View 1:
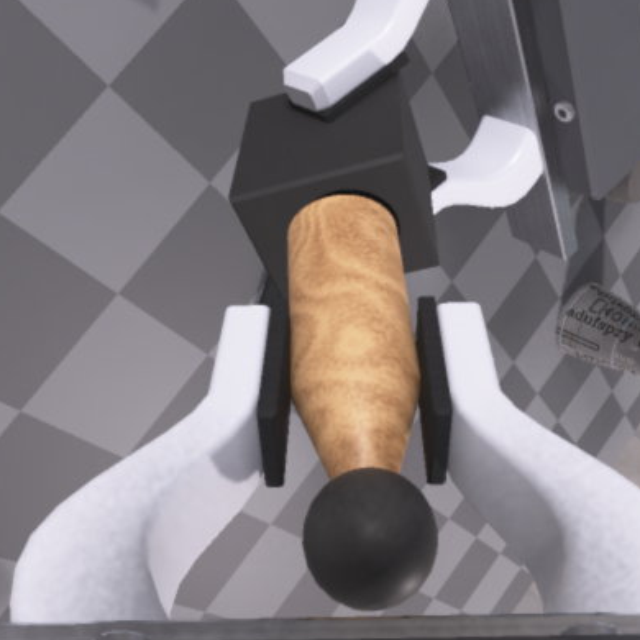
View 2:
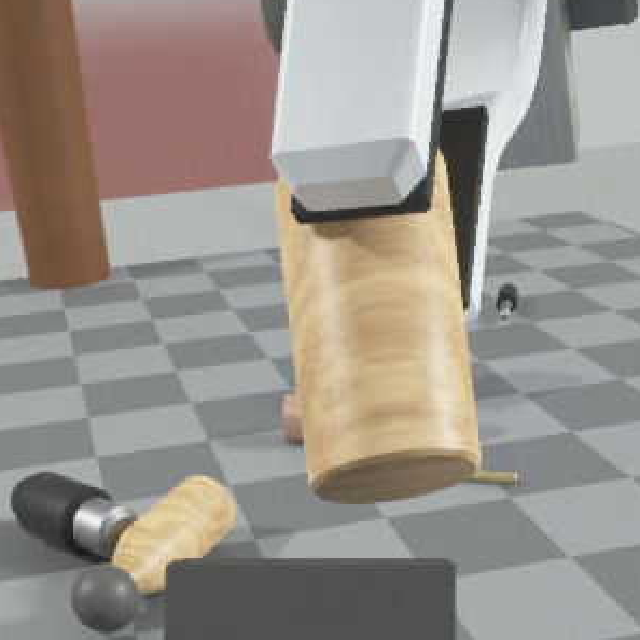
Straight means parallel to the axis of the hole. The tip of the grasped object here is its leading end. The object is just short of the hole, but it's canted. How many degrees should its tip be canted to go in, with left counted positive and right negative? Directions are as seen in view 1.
-5°
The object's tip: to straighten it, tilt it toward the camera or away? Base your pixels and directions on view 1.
Away, by 6°.
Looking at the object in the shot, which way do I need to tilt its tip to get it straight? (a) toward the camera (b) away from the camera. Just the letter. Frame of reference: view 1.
b
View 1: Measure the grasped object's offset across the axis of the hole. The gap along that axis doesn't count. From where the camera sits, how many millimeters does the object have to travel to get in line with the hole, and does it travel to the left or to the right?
1 mm, to the right
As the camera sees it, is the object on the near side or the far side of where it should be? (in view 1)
the near side
